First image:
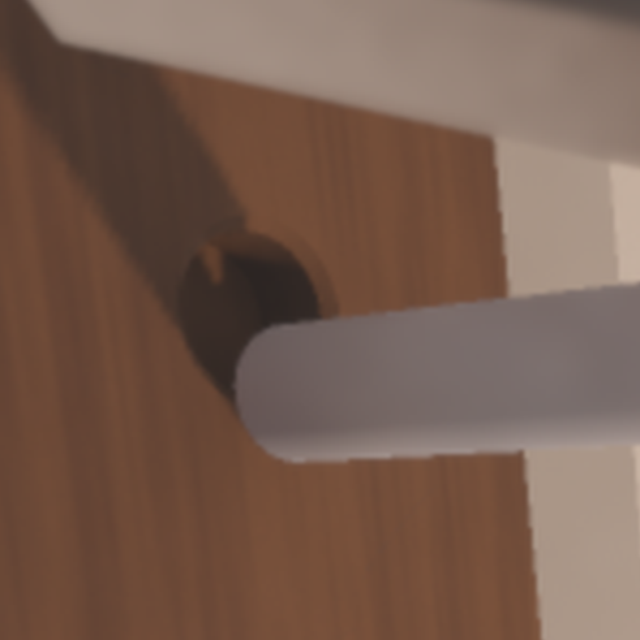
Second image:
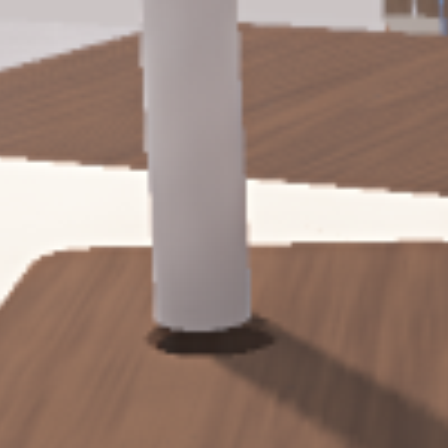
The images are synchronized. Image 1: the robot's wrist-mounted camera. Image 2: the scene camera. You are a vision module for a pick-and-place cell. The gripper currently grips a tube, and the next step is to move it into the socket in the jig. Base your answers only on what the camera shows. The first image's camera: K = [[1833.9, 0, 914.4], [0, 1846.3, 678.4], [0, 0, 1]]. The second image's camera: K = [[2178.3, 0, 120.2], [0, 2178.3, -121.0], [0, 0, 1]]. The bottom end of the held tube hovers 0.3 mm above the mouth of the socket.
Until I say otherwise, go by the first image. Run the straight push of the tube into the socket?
No. Move the tube 8.5 mm toward the top of the picture and 2.3 mm to the near side. Then slide it straight in.
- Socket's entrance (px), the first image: [261, 313]
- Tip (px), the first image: [294, 393]
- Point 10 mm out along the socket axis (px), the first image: [323, 307]
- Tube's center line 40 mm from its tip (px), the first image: [558, 371]
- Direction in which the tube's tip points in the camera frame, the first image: [-0.82, -0.04, 0.58]
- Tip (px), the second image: [203, 315]
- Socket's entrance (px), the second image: [215, 334]
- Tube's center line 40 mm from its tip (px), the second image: [190, 51]
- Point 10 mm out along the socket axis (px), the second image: [210, 267]
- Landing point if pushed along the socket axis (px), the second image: [203, 317]
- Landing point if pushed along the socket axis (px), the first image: [292, 393]
